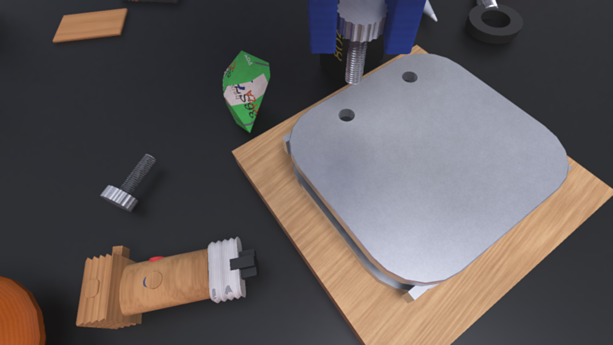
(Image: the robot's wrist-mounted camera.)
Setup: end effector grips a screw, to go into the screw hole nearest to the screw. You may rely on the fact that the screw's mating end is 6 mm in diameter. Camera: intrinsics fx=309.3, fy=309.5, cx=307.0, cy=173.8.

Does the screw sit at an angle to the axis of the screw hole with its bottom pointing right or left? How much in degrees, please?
left, 1 degree
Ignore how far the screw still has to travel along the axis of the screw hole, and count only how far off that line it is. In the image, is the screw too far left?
No
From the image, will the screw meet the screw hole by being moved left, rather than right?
Yes
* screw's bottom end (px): (353, 79)
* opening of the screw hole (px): (346, 115)
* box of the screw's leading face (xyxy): [345, 73, 361, 85]
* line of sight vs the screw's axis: 45 degrees
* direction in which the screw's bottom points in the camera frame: [0.04, 0.47, 0.88]
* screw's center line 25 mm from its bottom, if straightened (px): (360, 12)
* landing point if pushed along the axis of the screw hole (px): (349, 115)
